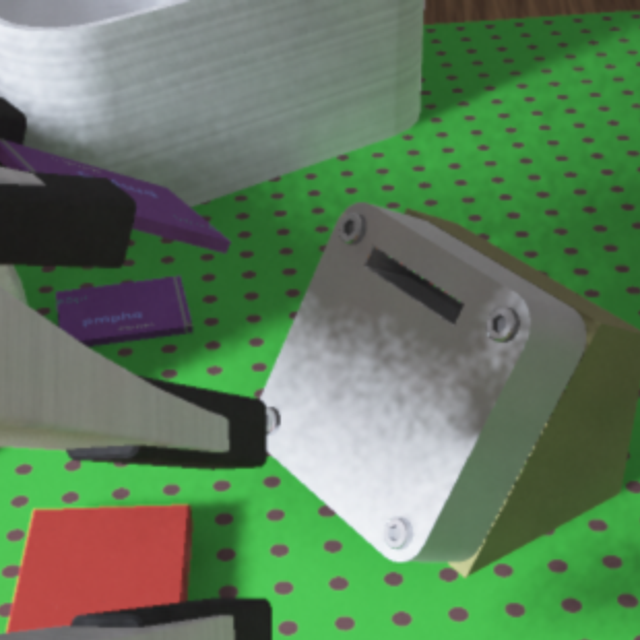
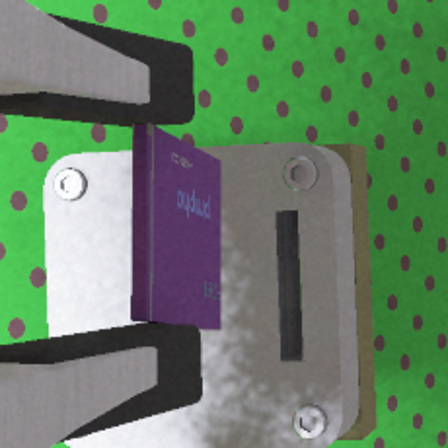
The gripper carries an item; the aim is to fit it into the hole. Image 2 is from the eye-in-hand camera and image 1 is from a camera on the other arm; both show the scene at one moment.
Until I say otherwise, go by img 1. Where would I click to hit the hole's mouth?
(412, 284)
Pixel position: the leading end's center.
(196, 219)
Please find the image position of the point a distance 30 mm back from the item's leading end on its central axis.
(27, 172)
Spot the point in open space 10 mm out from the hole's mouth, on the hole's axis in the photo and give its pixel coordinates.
(374, 275)
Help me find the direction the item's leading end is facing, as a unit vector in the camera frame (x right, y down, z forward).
[0.80, 0.09, 0.60]
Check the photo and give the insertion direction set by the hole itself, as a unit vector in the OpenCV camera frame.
[0.73, 0.04, 0.68]
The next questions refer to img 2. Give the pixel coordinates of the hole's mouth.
(289, 285)
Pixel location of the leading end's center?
(214, 245)
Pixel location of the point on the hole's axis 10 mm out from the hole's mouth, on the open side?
(275, 288)
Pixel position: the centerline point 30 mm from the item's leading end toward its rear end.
(144, 222)
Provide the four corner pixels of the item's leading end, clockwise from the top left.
(207, 161), (221, 161), (221, 330), (206, 330)
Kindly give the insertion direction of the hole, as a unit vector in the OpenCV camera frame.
[0.28, 0.01, 0.96]
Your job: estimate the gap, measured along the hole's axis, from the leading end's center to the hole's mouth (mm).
45.3 mm
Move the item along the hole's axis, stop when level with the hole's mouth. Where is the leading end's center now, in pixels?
(285, 239)
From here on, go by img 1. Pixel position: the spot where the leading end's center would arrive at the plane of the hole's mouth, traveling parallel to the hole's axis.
(384, 267)
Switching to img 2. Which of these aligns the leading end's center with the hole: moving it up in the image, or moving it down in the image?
down
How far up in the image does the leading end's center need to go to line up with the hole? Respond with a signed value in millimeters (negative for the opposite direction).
-8.0
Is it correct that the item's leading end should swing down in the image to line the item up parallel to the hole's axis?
no
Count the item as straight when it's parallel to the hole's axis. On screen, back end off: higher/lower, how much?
Higher, 7°
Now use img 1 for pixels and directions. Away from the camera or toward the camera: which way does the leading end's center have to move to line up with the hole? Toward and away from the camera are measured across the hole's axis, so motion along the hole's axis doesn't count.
toward
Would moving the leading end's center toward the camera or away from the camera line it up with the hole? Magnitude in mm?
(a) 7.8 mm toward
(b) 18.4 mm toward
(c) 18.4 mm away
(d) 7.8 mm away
a
